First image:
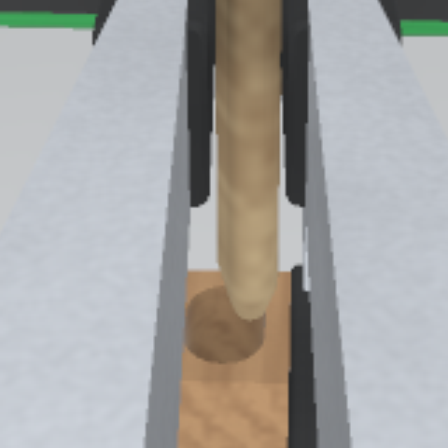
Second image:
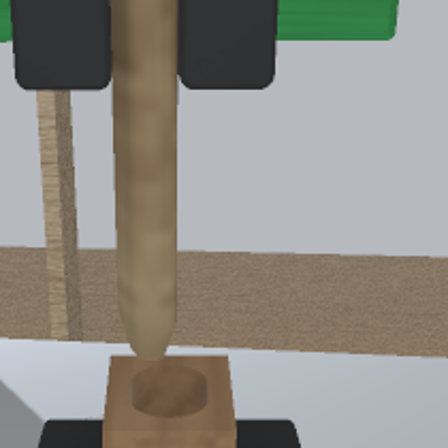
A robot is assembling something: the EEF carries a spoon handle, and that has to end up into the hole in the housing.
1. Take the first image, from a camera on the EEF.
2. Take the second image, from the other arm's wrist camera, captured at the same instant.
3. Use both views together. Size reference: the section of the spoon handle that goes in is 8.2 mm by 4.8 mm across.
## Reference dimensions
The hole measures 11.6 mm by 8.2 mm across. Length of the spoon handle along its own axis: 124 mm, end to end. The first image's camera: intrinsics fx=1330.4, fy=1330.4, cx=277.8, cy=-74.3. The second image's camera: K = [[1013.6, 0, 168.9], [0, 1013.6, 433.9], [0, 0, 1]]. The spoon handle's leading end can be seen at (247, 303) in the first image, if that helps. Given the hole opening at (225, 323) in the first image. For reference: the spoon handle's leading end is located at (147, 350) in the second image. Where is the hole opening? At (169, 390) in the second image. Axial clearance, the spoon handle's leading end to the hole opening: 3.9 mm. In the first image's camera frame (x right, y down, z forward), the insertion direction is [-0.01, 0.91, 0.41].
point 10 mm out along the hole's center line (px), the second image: (169, 302)
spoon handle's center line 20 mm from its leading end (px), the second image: (145, 159)
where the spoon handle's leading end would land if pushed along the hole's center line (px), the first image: (246, 334)
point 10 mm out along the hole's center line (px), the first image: (224, 242)
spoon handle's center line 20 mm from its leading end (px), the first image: (247, 132)
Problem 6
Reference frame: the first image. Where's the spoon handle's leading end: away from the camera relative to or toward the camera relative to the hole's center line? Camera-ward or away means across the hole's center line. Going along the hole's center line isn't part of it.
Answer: toward
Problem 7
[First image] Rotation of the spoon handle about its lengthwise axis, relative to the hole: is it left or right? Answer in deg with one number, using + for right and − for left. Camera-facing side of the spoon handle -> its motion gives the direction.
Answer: 22
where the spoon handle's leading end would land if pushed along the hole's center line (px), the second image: (147, 383)
